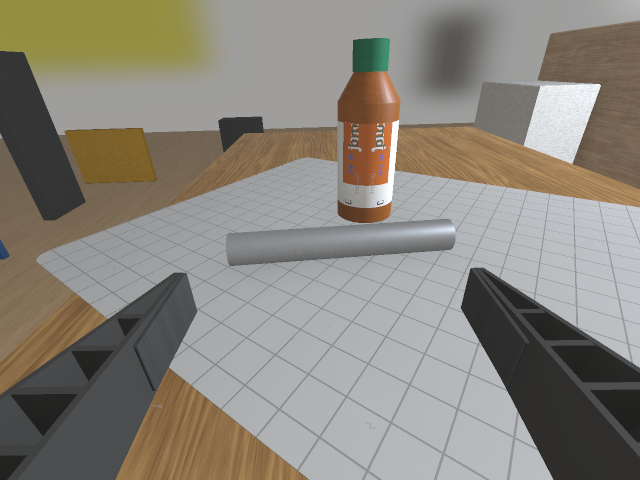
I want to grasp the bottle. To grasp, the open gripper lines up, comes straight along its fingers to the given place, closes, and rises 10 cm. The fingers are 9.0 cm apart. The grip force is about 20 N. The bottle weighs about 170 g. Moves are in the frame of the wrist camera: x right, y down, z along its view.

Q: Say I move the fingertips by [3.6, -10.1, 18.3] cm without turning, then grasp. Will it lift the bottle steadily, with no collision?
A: Yes.
